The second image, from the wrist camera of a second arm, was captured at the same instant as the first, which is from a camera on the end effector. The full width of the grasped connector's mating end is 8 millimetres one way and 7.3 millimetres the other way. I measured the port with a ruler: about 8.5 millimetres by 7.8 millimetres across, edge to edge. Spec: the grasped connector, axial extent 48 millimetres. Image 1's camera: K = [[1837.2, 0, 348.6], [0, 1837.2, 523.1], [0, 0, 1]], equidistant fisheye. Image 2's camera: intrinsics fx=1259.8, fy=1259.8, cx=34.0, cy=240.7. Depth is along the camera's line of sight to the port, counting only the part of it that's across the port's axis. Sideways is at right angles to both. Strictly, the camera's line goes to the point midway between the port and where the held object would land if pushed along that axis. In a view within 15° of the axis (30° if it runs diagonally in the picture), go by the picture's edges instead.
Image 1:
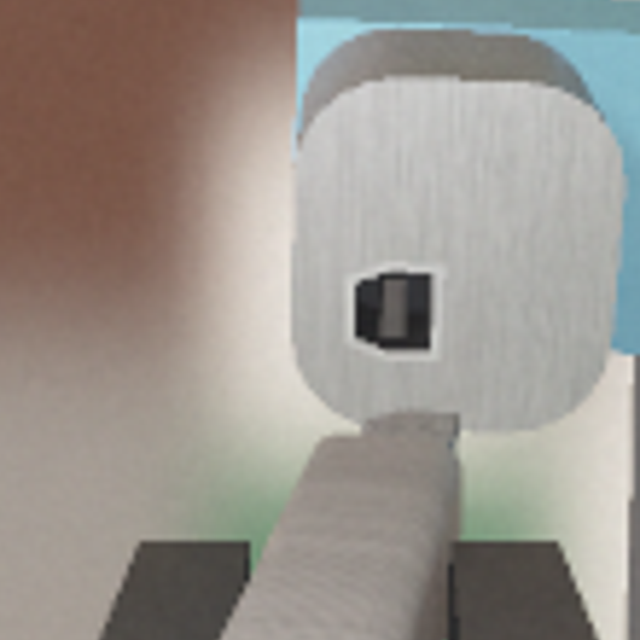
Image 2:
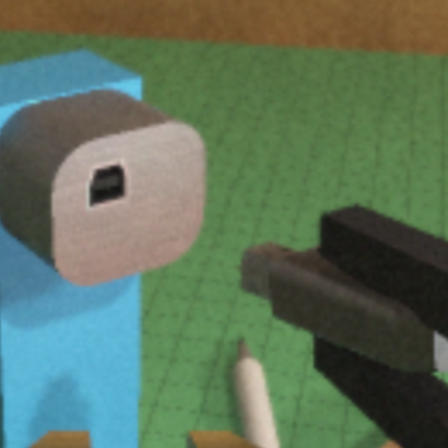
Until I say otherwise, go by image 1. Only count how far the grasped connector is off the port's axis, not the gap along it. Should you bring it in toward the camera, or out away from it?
Out away from it
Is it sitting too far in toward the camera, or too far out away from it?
Too far in toward the camera
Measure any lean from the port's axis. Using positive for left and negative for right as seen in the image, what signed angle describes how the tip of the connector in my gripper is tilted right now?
-10.3°
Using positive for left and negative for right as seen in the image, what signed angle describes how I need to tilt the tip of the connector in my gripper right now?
10.3°
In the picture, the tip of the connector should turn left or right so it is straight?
left
